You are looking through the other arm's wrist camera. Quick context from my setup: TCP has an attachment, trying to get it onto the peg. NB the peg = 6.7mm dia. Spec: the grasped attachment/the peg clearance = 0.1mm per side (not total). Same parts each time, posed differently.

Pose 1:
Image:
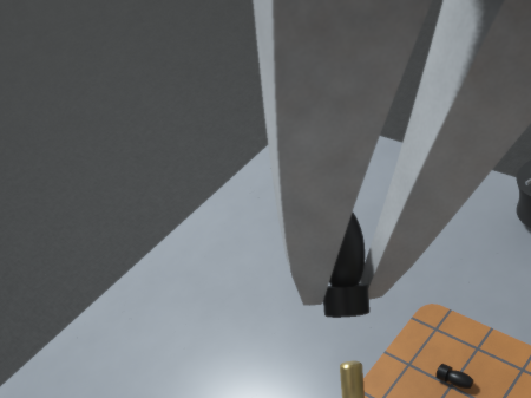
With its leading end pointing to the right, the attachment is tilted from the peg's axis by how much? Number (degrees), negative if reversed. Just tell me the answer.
0

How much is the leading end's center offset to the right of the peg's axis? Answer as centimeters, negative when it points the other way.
0.00
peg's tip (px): (350, 362)
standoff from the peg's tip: 1.42 cm

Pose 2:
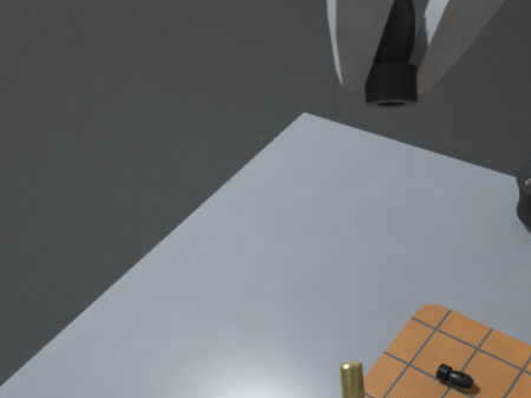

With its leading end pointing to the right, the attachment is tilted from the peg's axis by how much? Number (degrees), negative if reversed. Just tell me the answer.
-2

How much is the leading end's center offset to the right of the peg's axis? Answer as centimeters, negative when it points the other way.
1.54
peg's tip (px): (350, 362)
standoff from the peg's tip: 6.73 cm
